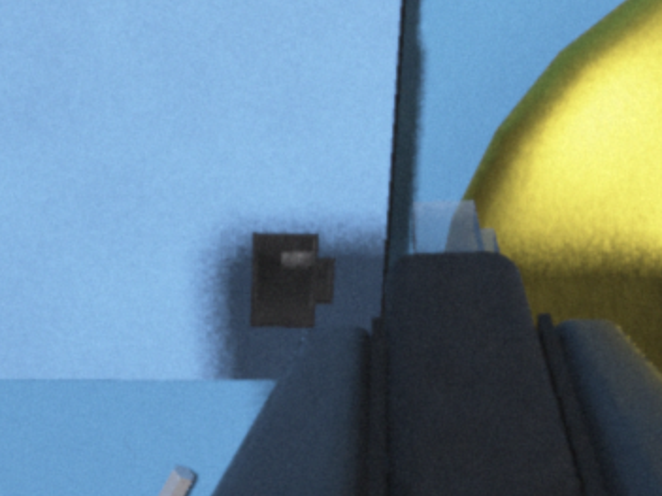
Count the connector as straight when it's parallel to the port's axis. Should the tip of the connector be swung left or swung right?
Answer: It should be swung left.
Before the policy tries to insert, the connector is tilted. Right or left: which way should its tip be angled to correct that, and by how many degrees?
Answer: Left, 3 degrees
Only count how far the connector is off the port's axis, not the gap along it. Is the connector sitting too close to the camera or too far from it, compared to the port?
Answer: Too close
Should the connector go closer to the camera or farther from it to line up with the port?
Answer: Farther
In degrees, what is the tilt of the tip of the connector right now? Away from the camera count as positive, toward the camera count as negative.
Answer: +3°
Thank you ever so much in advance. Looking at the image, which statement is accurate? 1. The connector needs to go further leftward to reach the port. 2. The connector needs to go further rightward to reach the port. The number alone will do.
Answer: 1
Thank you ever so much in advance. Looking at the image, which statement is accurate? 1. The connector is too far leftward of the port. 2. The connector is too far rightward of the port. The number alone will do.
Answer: 2
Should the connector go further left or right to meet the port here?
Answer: left
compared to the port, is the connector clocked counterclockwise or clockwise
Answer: counterclockwise
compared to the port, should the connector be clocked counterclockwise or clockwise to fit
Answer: clockwise
